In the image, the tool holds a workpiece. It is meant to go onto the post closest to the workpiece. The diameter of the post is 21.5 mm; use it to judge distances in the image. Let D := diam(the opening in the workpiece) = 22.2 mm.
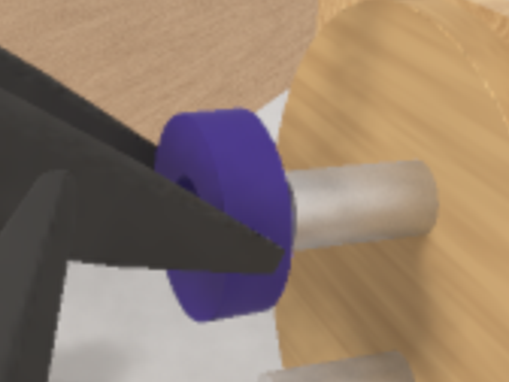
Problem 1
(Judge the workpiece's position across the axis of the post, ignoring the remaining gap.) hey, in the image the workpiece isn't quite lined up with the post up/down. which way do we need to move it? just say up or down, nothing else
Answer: down
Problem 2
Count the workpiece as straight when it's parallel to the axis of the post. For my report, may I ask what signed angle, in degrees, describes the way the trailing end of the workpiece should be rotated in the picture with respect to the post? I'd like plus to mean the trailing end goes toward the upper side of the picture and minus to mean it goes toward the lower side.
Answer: +2°
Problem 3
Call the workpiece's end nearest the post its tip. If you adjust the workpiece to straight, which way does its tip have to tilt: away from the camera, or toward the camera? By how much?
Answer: Toward the camera, 3 degrees
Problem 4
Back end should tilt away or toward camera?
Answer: away
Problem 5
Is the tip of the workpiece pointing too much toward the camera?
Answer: No
